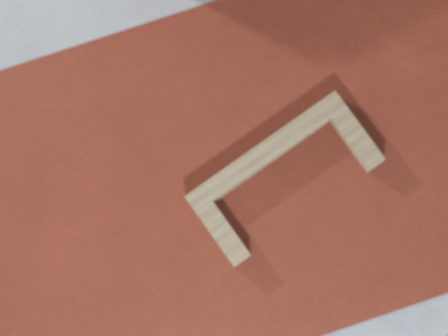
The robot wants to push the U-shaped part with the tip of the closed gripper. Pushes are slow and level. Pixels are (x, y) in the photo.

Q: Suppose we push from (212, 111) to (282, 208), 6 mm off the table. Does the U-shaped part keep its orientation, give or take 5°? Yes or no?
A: No

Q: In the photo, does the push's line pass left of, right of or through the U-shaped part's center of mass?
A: Left of it

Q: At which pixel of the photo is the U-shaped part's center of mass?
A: (276, 166)

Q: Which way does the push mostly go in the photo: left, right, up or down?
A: down
